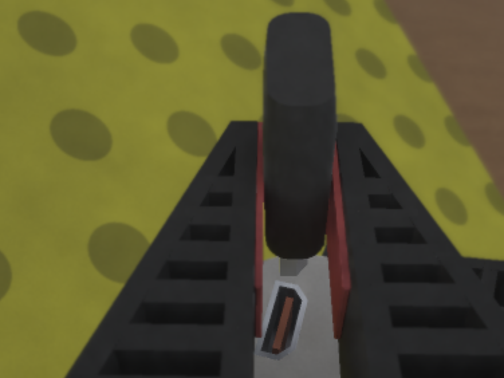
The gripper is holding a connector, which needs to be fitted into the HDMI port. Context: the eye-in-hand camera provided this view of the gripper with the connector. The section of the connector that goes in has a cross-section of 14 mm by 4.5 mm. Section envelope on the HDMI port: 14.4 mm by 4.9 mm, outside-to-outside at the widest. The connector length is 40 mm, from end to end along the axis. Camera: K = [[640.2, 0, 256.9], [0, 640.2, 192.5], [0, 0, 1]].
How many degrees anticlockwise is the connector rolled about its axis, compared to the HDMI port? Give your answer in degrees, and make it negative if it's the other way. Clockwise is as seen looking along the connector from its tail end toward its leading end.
14
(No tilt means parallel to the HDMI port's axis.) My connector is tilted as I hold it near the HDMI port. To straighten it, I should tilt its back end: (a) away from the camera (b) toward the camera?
a
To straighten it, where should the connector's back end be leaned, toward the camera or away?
It should be leaned away from the camera.
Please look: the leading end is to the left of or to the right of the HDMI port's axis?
right
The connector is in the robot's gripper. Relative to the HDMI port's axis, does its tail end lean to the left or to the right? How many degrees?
left, 1°
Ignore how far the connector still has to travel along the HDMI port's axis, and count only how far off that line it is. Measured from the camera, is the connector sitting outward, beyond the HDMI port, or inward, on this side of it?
Outward
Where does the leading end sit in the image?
(292, 240)
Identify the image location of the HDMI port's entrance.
(283, 319)
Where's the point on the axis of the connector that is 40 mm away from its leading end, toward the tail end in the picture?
(299, 56)
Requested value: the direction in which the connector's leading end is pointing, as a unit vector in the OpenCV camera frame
[0.02, 0.60, 0.80]
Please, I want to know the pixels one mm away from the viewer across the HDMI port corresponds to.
4.7
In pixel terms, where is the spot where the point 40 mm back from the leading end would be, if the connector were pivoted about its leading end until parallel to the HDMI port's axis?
(307, 35)
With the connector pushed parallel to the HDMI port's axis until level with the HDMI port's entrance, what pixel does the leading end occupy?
(288, 299)
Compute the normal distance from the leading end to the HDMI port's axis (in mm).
5 mm
